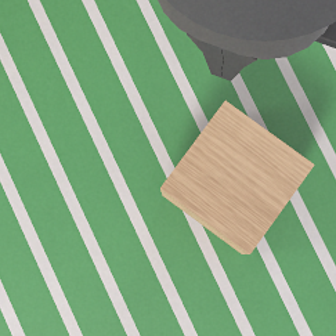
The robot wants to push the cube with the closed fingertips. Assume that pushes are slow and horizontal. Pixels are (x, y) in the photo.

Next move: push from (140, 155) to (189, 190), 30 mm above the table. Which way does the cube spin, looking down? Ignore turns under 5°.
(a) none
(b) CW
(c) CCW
c
